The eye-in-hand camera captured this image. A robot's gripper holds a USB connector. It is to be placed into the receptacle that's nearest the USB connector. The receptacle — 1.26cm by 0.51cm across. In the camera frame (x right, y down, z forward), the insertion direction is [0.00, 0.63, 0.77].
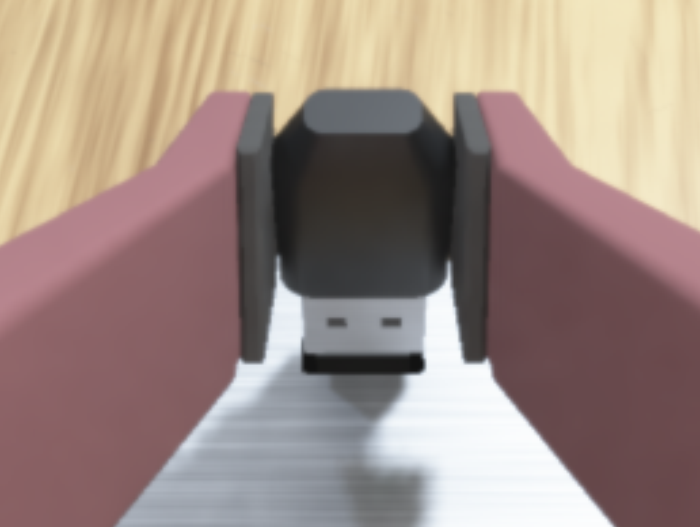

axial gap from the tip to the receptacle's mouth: 3.4 mm
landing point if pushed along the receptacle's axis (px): [364, 352]
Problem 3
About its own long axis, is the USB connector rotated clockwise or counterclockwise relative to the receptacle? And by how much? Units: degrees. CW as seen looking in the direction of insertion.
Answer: 0°
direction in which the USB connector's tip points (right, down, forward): [0.00, 0.63, 0.77]
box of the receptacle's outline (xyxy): [300, 331, 425, 374]
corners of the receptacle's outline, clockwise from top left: [301, 331], [424, 331], [425, 374], [300, 374]
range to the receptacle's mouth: 15.4 cm
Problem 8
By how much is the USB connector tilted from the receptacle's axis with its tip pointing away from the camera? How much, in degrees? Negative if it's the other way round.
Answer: 0
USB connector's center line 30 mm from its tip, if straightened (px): [364, 143]
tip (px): [364, 334]
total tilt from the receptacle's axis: 0°
